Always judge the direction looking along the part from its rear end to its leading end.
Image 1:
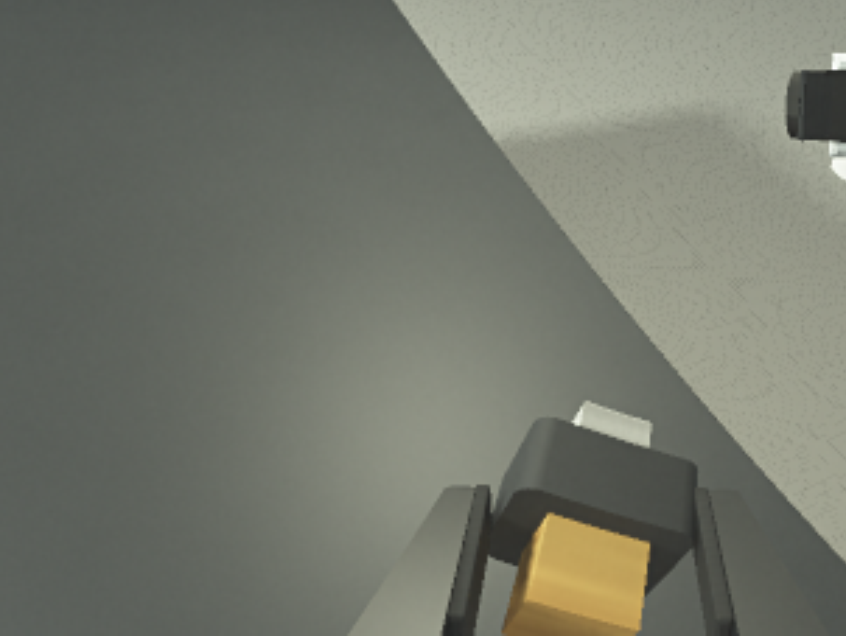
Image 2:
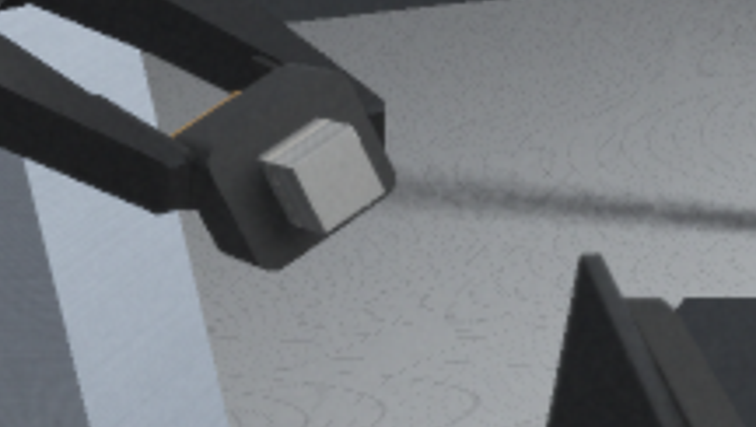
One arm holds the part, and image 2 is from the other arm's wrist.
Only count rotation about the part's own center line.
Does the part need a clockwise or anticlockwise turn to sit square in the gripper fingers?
anticlockwise

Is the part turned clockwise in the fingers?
yes
